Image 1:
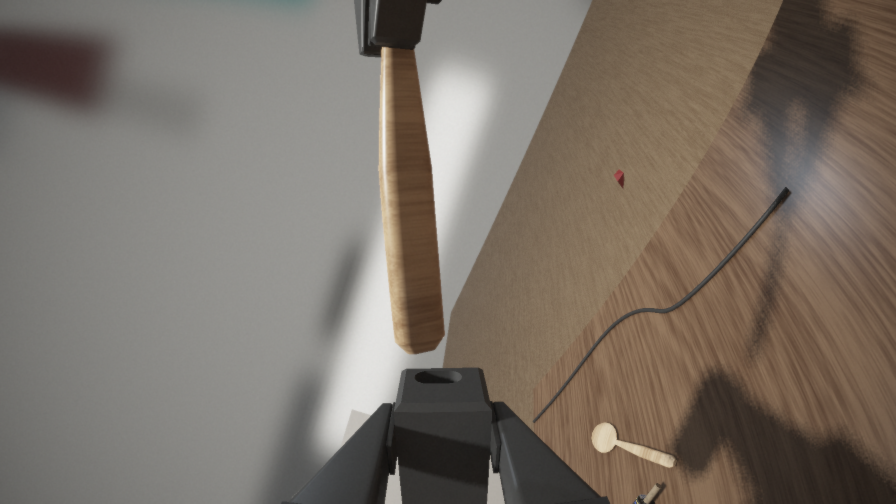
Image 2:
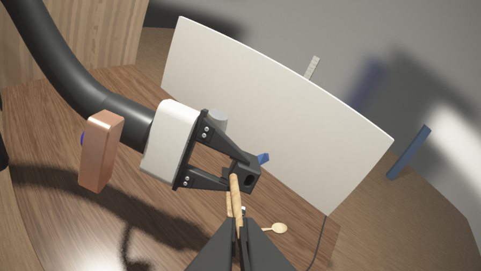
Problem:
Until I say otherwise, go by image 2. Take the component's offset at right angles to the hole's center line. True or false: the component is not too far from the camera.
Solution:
True

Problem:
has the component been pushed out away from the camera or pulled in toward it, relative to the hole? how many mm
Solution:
pulled in toward the camera, 13.7 mm

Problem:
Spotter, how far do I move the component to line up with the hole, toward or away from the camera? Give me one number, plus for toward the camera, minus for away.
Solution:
-13.7 mm

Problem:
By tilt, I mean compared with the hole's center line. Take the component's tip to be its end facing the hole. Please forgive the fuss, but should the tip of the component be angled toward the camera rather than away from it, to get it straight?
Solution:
Yes

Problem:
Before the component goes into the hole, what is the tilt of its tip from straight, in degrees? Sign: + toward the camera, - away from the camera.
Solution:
-2°

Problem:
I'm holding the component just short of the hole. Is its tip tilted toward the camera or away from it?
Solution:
Away from the camera.

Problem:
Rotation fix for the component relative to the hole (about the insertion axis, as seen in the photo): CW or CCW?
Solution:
CW

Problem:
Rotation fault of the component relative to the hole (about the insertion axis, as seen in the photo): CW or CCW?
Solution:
CCW

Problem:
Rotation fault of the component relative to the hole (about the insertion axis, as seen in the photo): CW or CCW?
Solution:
CCW

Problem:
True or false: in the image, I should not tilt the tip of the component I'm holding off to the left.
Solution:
True

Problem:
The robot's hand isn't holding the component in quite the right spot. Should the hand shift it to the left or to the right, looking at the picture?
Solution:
It should shift it to the right.

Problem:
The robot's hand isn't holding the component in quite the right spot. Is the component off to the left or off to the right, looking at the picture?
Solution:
It's off to the left.

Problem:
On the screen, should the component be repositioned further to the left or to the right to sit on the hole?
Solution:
It should be repositioned further to the right.
